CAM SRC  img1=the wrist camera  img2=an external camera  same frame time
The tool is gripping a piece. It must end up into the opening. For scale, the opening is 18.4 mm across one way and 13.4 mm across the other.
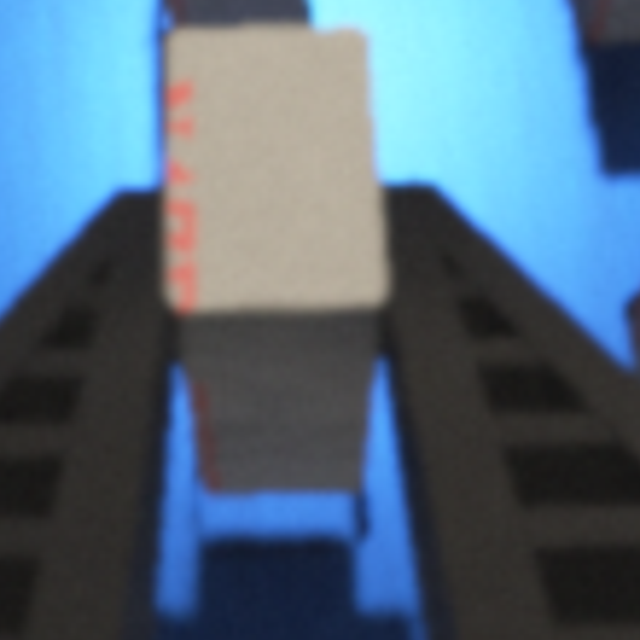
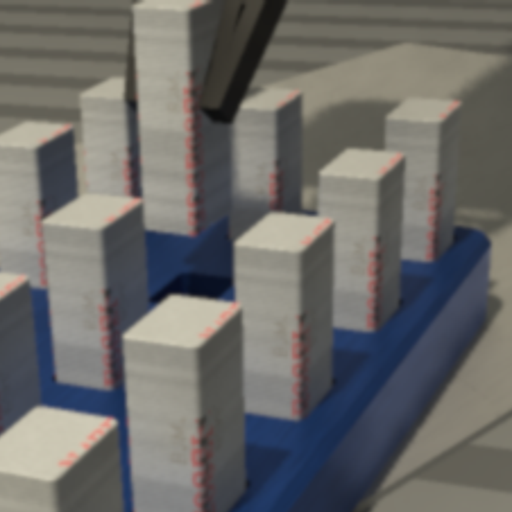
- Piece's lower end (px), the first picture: (279, 379)
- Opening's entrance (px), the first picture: (275, 435)
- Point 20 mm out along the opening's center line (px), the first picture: (272, 361)
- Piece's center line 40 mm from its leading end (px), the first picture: (272, 177)
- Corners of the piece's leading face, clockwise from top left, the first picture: (196, 270), (355, 266), (367, 494), (200, 497)
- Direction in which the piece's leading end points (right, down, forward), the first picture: [0.05, 0.49, 0.87]
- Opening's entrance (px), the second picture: (193, 290)
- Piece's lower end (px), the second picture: (188, 220)
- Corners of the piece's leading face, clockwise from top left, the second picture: (142, 229), (182, 204), (233, 211), (195, 237)
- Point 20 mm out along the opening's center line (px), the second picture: (190, 194)
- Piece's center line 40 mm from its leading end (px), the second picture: (181, 11)
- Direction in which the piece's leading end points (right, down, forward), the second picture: [0.04, 0.86, 0.51]
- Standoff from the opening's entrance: 14.8 mm
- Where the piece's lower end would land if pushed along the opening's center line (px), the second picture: (191, 290)
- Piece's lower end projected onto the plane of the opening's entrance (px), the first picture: (281, 432)
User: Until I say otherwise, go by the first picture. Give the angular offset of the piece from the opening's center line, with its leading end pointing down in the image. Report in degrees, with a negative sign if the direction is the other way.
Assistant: 0.0
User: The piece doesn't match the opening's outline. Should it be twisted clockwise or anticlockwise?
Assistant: anticlockwise
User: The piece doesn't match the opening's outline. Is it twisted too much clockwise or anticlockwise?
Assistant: clockwise
